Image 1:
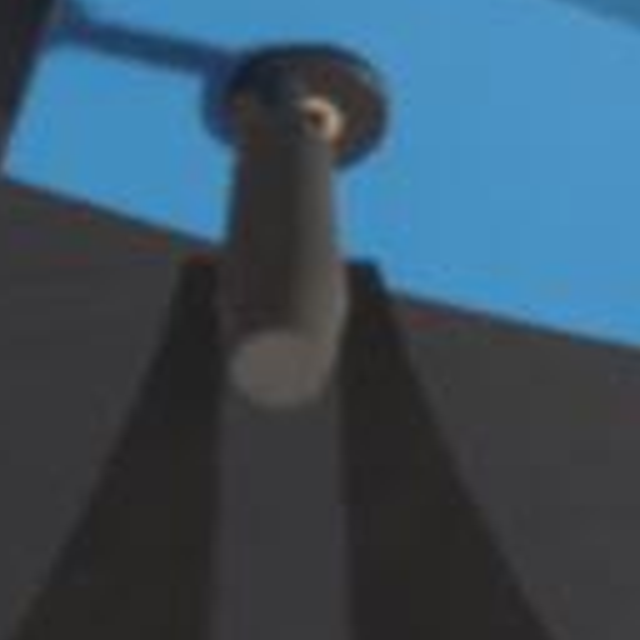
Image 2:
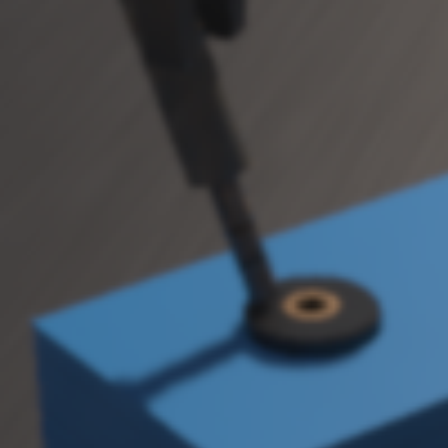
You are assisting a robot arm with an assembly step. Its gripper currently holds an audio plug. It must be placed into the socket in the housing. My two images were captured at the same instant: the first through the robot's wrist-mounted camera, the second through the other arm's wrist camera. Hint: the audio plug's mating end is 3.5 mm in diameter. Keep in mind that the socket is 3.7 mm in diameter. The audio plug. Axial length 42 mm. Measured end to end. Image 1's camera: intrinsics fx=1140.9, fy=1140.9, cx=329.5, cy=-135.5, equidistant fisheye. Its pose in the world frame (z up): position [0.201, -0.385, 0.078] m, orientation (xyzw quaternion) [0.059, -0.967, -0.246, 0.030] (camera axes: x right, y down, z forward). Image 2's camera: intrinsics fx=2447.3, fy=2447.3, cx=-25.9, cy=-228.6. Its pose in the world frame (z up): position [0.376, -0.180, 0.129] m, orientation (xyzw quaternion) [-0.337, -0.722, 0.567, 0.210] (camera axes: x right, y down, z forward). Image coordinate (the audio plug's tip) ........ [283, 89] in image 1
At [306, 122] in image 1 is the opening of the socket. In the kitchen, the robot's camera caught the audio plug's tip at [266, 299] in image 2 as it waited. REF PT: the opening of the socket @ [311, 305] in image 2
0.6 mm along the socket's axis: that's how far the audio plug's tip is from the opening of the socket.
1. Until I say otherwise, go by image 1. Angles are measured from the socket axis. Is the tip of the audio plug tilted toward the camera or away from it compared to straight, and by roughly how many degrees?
Away from the camera, 20.3°
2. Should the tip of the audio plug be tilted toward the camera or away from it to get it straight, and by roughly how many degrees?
Toward the camera, 20.3°
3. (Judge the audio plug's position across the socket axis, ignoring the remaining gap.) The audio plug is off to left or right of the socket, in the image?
Left
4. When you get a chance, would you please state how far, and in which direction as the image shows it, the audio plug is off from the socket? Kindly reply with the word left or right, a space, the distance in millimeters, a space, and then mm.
left 2.0 mm
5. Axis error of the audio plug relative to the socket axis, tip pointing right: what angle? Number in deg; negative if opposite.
-0.2
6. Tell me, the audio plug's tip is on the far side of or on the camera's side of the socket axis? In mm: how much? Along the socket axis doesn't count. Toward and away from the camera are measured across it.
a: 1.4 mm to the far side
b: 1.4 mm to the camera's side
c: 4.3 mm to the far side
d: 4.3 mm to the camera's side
d
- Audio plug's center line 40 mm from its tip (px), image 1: [280, 348]
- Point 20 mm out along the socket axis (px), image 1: [310, 301]
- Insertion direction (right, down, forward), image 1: [-0.03, -0.48, 0.88]
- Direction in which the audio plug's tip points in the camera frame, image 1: [-0.03, -0.15, 0.99]
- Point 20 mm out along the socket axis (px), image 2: [303, 128]
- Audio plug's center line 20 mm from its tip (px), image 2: [200, 120]
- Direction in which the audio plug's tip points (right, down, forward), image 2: [0.35, 0.94, 0.04]
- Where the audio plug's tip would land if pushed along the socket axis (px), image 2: [266, 303]
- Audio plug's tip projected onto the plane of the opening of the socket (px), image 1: [283, 85]
